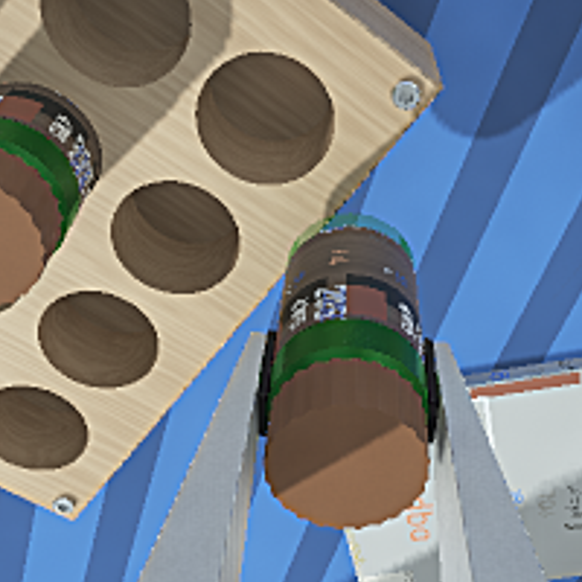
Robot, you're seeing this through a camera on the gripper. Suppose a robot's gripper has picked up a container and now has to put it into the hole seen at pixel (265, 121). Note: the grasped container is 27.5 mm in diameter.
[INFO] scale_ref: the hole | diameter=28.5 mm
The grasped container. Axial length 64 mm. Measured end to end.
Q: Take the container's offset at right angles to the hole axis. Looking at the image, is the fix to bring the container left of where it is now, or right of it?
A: The fix is to bring it left.
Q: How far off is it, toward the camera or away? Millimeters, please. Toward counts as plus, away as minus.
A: -28.2 mm
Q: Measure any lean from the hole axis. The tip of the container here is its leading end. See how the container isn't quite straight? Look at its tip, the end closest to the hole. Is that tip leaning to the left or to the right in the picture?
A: Right
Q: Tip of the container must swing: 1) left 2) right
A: 1
